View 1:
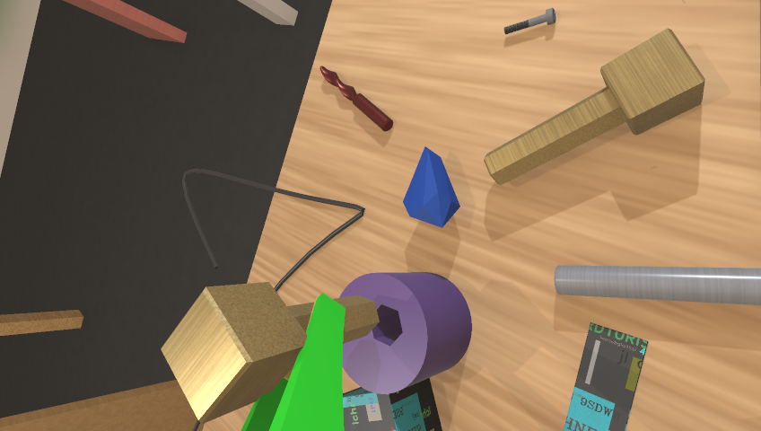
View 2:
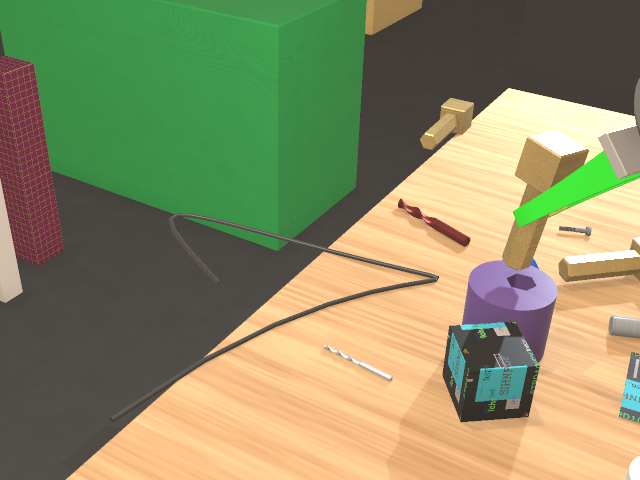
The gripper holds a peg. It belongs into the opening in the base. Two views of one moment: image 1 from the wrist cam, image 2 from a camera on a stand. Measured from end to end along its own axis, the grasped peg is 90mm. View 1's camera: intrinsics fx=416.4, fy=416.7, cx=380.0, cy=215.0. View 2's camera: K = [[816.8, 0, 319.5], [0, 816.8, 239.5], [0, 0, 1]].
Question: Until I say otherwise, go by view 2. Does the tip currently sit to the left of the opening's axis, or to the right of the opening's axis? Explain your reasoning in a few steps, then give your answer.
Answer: Tip at (515, 263), opening at (521, 282)
Gap along the axis ≈ 10.6 mm
Pushed straight in, it lands at (512, 276)
Its miss has a component of 9.7 px to the left
Scale that way ≈ 1.56 px/mm
Offset = 9.7 / 1.56 = 6.2 mm
=> left

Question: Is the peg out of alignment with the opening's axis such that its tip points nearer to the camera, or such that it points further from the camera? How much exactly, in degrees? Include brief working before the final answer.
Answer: Tip at (515, 263)
50 mm back along its center line: (538, 199)
If it were straight, that would be at (527, 196)
The difference has a component of 0.3 px nearer to the camera
At about 0.74 px/mm, that's 0.3 / 0.74 = 0.4 mm
Its rear end leans asin(0.4 / 50) = 0° that way
=> 0°

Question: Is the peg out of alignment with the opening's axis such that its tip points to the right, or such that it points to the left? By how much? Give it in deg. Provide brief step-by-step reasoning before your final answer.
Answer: Tip at (515, 263)
50 mm back along its center line: (538, 199)
If it were straight, that would be at (527, 196)
The difference has a component of 11.0 px to the right
At about 1.66 px/mm, that's 11.0 / 1.66 = 6.6 mm
Its rear end leans asin(6.6 / 50) = 8° that way, so its tip points to the left
=> 8° left

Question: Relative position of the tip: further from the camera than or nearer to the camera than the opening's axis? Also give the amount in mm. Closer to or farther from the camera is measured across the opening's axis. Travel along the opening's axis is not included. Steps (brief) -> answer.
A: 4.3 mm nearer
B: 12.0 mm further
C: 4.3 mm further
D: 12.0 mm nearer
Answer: View 2: tip at (515, 263), opening at (521, 282)
View 1: tip at (363, 314), opening at (385, 325)
Let g be the gap along the axis, d the offset away from view 2's camera, and s the offset to the right in view 2
s ≈ -6.2 mm
In view 2 it looks 11.3 mm out along the axis: 0.84 g + 0.55 d = 11.3
In view 1 it looks -6.4 mm across the axis (down is positive): -0.93 d + 0.38 s = -6.4
Solving: g = 10.6 mm, d = 4.3 mm
=> C

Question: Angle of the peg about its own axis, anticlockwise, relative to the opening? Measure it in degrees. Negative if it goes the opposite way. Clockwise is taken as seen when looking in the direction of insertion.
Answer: 0
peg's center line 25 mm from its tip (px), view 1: (332, 322)
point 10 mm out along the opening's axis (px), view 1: (373, 327)
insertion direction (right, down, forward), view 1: [0.58, 0.10, 0.81]
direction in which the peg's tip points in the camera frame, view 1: [0.47, 0.08, 0.88]
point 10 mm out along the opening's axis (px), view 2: (523, 269)
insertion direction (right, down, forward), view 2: [-0.03, 0.85, 0.53]
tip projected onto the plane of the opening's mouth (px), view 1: (376, 312)

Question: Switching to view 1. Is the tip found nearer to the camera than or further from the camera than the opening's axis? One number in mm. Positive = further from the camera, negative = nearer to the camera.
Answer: 4.3

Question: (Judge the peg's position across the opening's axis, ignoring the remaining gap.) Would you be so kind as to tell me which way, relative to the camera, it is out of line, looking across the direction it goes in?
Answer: Away from the camera
